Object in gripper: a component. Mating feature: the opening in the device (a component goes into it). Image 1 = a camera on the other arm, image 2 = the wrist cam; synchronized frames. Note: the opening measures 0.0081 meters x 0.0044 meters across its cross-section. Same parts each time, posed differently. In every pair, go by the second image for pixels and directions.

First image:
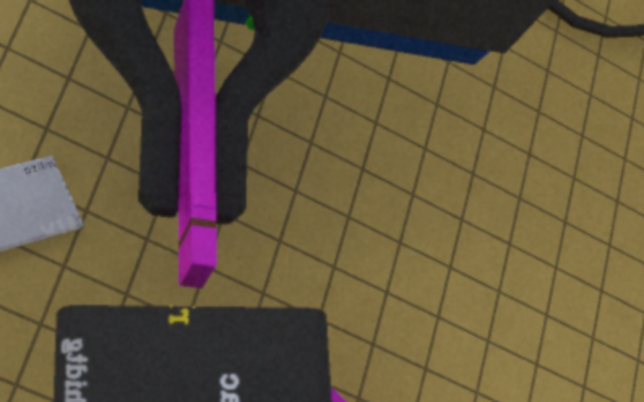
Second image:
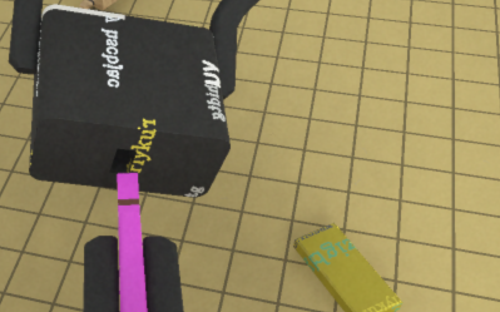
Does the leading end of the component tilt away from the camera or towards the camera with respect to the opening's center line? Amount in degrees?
0°

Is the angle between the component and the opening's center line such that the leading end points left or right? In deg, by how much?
0°

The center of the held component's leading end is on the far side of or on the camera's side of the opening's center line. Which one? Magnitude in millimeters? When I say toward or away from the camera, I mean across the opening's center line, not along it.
3.5 mm to the camera's side
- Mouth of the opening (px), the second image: (123, 161)

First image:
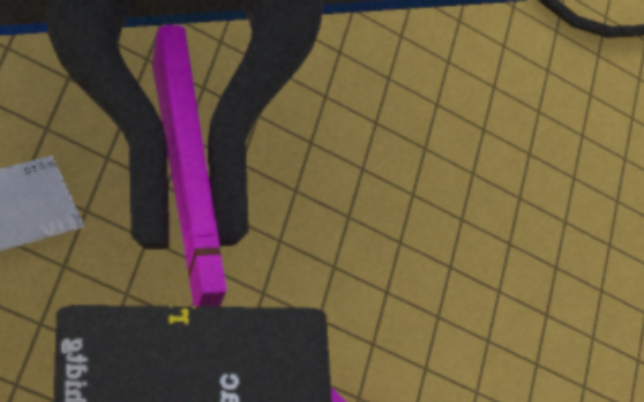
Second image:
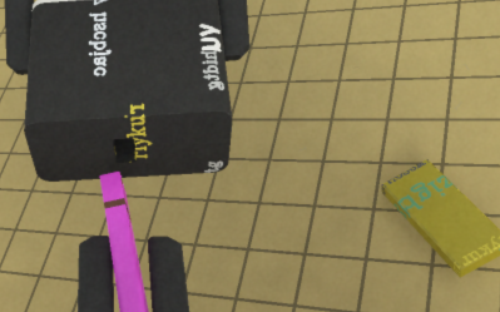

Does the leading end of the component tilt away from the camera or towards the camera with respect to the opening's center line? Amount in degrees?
1° away

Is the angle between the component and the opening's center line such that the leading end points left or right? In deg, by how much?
7° left

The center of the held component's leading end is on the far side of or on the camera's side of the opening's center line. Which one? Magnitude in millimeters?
1.6 mm to the far side
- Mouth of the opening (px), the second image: (124, 150)

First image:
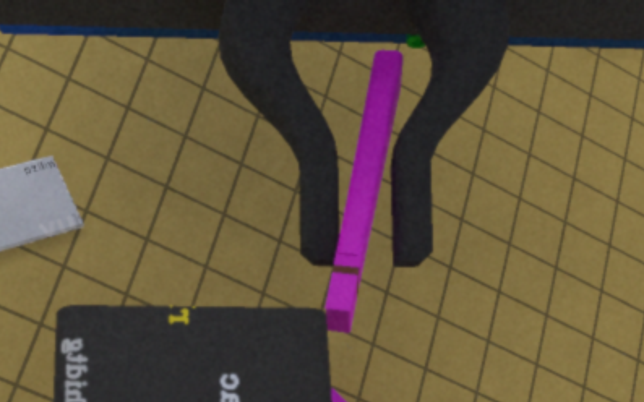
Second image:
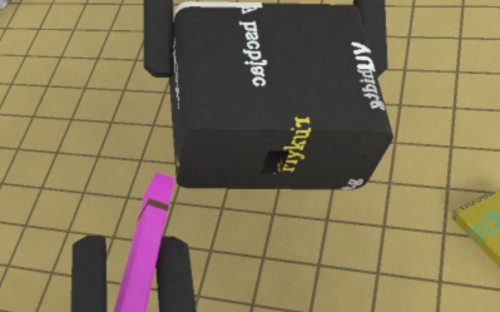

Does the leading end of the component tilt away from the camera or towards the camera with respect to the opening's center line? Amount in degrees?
3° away

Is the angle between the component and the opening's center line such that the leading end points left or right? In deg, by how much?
13° right
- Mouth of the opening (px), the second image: (274, 162)

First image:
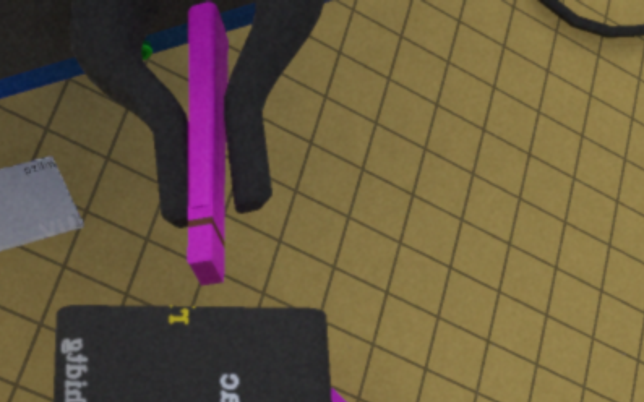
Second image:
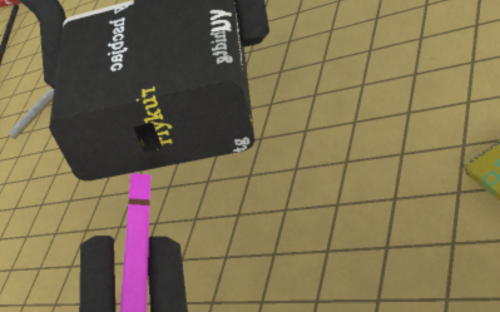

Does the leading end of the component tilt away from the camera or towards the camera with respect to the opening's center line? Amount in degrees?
2° towards

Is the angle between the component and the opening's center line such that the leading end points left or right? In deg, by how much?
1° right

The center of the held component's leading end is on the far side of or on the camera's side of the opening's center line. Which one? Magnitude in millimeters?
1.6 mm to the far side
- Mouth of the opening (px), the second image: (148, 137)
